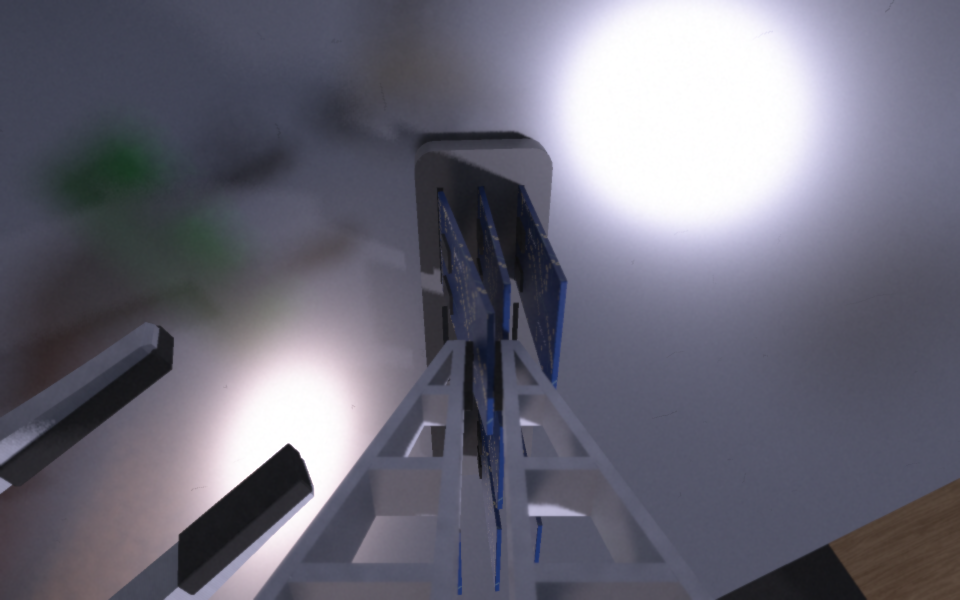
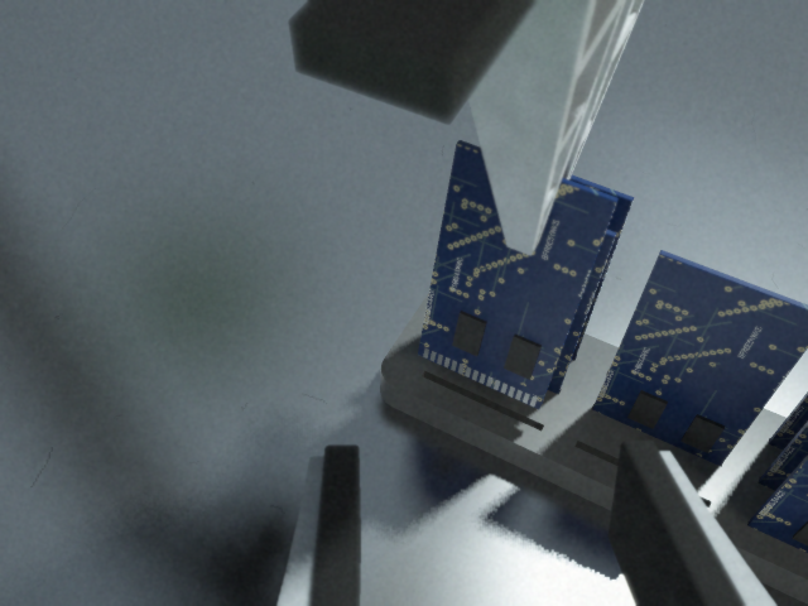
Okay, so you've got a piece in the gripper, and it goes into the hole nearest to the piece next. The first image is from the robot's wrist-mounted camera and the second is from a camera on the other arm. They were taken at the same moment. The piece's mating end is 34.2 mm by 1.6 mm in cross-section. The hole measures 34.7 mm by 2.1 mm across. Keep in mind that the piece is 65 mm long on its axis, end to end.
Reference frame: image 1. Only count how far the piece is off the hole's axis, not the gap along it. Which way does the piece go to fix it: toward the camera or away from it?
Away from the camera, 2.1 mm.
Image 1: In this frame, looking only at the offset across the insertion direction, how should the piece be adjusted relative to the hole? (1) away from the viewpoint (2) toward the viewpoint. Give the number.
1
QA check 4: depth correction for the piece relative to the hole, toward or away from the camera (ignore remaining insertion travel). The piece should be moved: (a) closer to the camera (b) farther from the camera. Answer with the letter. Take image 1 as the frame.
b
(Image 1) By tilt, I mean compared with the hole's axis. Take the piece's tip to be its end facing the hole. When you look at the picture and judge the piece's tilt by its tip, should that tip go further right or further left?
The tip should go further right.
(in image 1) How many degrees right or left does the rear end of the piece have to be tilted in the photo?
7° left.
